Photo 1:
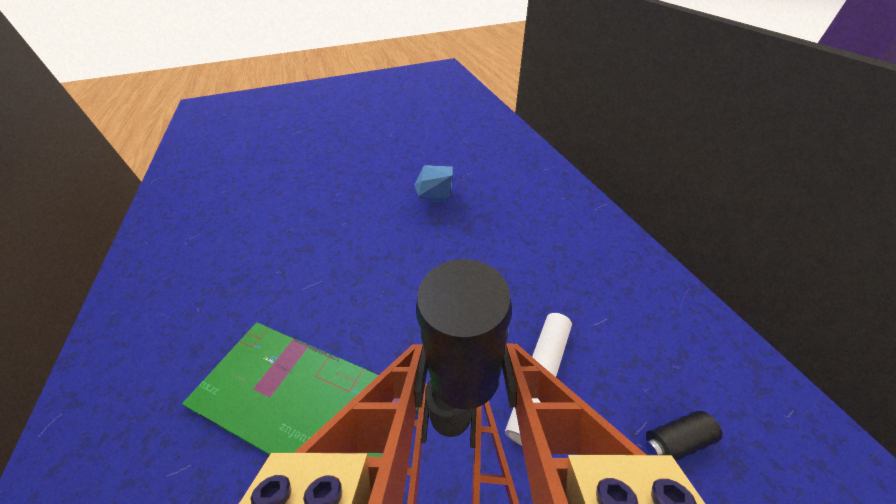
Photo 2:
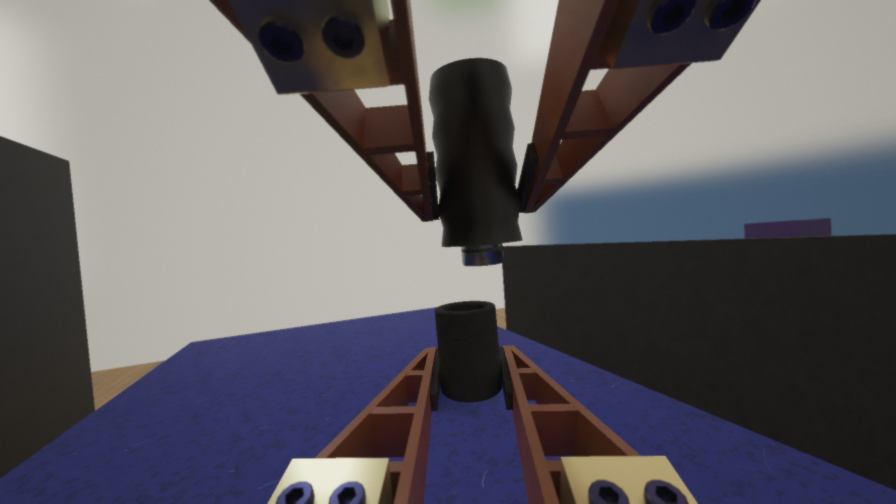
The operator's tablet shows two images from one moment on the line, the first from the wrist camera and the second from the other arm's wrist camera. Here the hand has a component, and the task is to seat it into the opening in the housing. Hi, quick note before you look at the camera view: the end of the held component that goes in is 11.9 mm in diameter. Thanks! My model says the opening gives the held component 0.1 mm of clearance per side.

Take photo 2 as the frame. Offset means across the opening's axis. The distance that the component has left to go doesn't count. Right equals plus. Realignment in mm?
-6.2 mm
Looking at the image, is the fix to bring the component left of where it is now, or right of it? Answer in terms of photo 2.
The fix is to bring it left.
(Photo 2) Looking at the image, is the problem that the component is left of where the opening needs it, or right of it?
It's right of it.
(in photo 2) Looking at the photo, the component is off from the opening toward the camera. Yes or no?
No
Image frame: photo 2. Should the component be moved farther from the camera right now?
No
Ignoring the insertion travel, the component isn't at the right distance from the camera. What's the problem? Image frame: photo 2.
It's too far from the camera.
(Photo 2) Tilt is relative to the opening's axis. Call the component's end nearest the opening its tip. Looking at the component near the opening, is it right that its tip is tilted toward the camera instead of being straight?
No
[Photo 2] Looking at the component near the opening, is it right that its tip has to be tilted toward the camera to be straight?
Yes
